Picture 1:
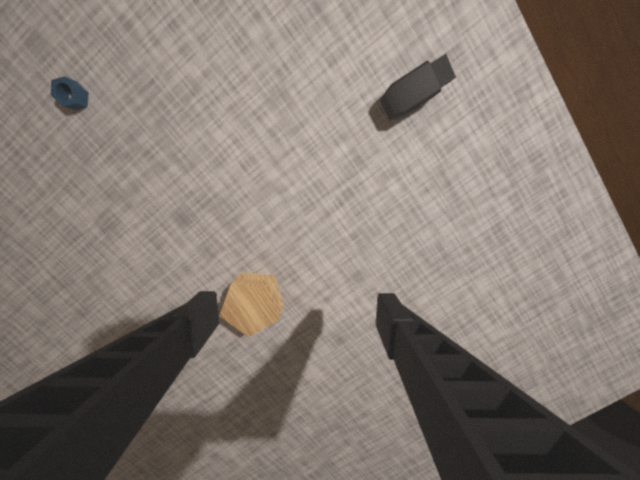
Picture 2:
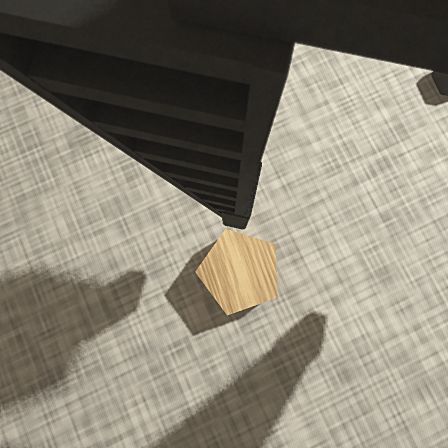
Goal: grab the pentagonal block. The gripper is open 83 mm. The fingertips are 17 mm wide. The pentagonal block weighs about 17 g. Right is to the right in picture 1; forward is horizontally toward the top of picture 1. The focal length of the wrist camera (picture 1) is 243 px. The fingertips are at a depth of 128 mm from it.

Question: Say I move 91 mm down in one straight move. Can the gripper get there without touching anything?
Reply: No
